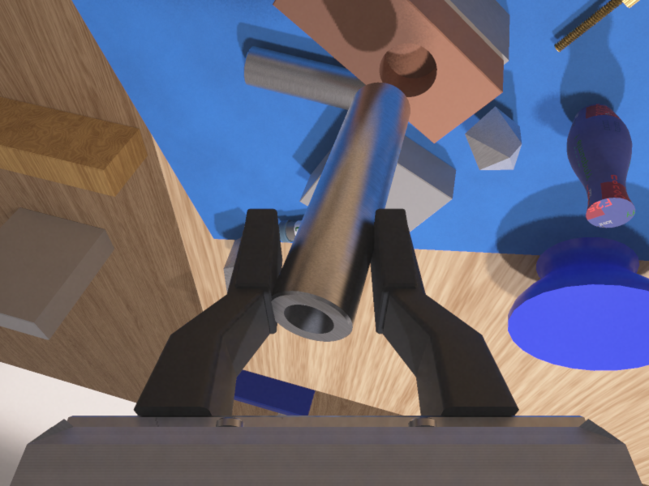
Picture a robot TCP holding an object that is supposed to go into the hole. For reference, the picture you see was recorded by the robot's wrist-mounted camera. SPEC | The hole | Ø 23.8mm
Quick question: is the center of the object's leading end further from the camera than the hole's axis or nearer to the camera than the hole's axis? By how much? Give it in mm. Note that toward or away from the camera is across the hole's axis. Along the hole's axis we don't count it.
further, 2.5 mm
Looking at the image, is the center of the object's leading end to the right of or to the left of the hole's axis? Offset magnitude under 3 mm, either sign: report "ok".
left
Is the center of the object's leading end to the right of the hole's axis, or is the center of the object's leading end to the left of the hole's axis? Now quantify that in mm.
left, 5.8 mm
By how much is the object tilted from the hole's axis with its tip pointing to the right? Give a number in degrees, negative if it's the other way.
1
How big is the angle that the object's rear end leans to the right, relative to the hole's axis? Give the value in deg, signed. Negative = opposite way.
-1
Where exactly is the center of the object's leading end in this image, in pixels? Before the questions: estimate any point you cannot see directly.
(380, 109)
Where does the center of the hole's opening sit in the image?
(407, 71)
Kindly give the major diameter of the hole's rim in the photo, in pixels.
58 px
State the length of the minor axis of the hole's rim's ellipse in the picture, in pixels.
54 px
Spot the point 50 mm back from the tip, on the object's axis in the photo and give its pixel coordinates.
(350, 199)
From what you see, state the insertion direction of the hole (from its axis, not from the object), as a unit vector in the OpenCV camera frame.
[0.26, -0.75, 0.61]
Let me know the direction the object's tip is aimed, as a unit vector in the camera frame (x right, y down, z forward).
[0.27, -0.75, 0.61]
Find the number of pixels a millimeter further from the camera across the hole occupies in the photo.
2.3
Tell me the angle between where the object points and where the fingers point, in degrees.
16°
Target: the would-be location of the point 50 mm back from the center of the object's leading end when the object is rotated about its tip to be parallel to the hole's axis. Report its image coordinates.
(351, 199)
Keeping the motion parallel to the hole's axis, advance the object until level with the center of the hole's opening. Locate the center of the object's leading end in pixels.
(392, 73)
